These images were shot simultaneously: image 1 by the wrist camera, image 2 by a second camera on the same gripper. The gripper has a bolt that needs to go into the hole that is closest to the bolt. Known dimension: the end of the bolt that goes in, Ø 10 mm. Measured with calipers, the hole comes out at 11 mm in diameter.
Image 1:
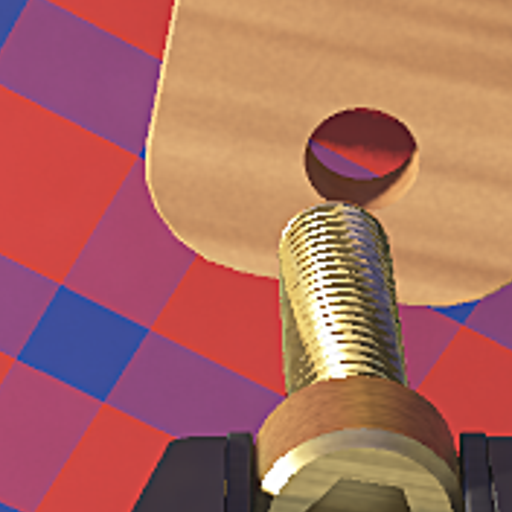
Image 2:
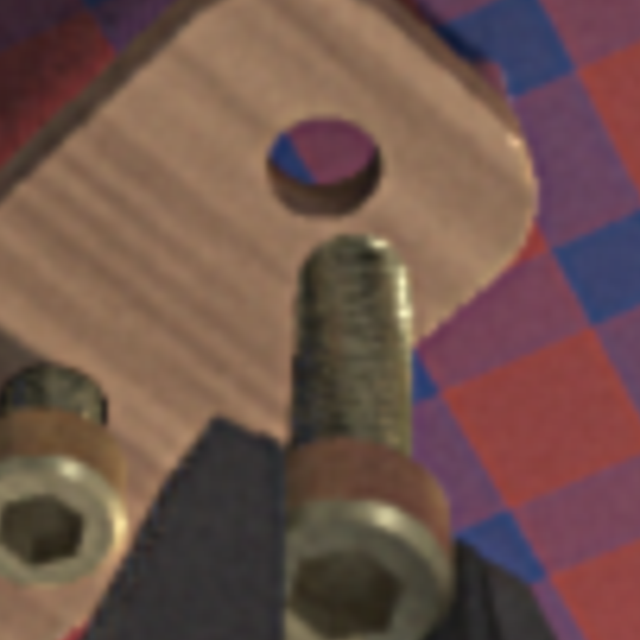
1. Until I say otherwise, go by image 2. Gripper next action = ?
Swing the bolt's rear end 4 degrees right, pivoting on its tip. Shift the bolt 2 mm left and 1 mm closer to the camera. Then slide it straight in.
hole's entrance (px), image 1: (361,160)
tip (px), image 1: (333,248)
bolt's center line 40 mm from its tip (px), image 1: (357,496)
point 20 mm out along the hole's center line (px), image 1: (359,261)
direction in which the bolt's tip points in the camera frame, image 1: [-0.02, -0.45, 0.89]
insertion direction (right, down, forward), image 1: [0.04, -0.47, 0.88]
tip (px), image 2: (354,280)
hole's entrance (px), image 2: (324,168)
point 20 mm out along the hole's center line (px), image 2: (333,282)
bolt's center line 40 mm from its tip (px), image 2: (345,561)
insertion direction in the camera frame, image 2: [-0.02, -0.53, 0.85]
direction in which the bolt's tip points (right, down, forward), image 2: [0.04, -0.51, 0.86]
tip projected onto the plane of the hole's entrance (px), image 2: (344,180)
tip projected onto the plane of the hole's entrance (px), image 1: (337,159)
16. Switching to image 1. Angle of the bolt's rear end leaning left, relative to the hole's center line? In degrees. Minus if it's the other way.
-4
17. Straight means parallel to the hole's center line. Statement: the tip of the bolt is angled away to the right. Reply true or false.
false
